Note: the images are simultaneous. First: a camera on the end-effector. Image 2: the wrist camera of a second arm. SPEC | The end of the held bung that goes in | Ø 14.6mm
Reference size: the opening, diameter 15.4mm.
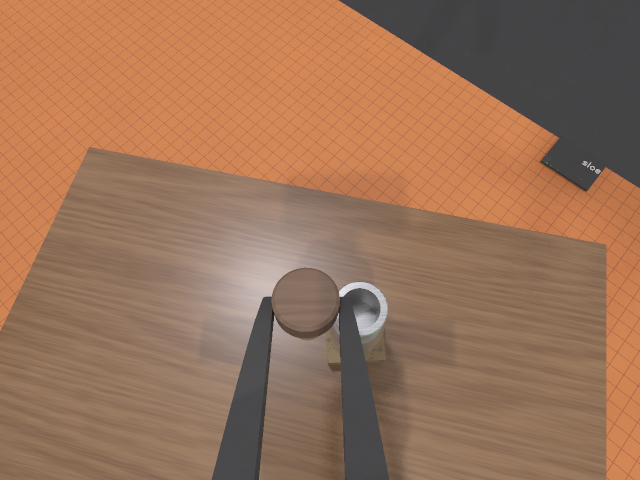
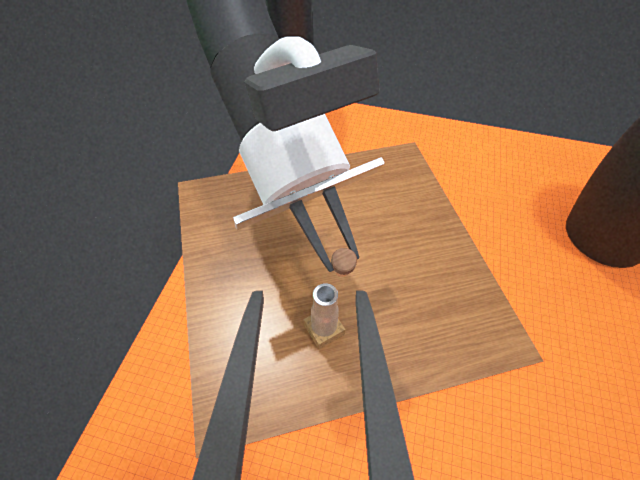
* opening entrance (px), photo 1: (360, 308)
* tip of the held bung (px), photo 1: (307, 322)
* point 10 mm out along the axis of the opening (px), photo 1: (361, 302)
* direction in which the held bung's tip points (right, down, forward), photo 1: [0.00, 0.50, 0.87]
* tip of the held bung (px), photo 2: (341, 270)
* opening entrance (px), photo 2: (325, 294)
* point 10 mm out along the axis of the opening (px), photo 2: (325, 288)
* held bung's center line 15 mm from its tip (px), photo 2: (343, 263)
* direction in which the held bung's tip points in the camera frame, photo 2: [-0.05, 0.44, 0.90]
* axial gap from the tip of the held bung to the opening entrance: 0.0135 m
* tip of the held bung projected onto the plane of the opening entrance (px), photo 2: (340, 278)
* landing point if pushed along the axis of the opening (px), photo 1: (310, 328)
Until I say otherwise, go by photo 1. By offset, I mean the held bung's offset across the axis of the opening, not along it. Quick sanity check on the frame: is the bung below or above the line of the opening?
Below
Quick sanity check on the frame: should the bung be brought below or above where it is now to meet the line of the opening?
Above
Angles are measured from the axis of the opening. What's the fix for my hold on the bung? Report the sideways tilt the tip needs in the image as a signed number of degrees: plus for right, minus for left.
2°
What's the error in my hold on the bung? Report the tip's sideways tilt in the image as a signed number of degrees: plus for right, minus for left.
-2°
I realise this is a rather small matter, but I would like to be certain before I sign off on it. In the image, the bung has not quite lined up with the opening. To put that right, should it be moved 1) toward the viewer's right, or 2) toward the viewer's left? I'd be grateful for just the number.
1
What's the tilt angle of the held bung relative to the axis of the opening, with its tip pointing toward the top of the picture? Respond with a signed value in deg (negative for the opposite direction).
-9
